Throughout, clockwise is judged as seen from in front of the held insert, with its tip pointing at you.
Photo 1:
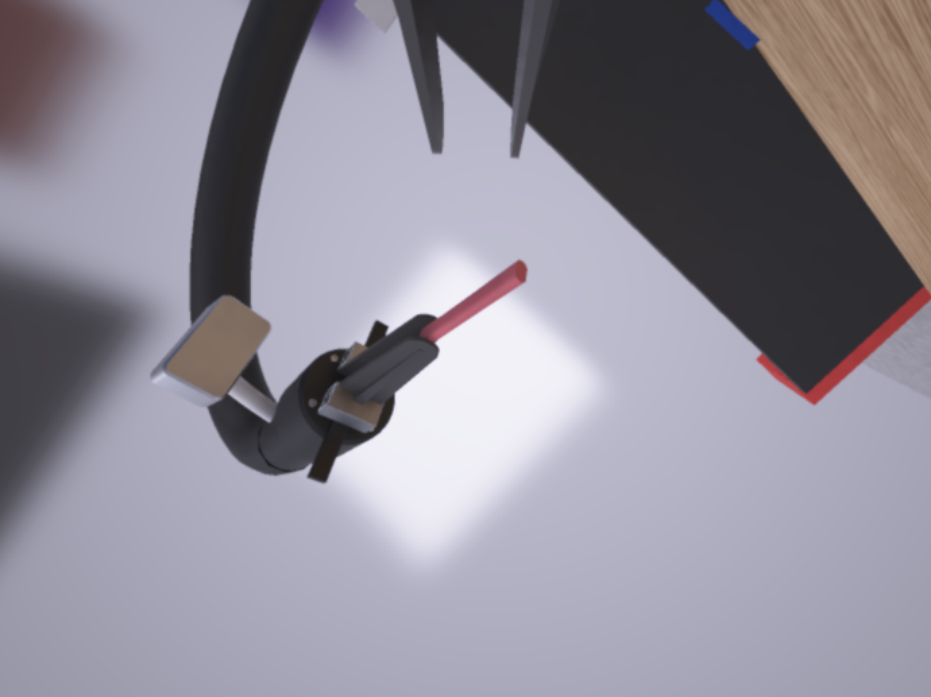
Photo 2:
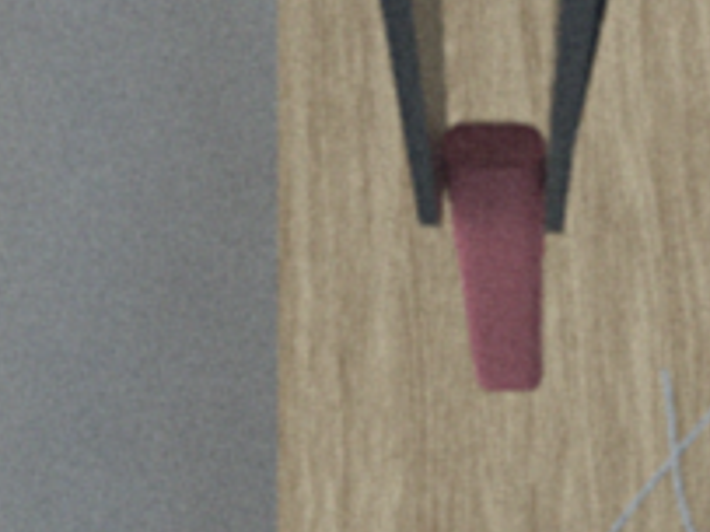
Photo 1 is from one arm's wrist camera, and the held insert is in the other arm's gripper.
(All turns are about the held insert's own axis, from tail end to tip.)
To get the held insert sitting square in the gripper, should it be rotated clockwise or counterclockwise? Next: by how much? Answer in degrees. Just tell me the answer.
Counterclockwise, 1.3°
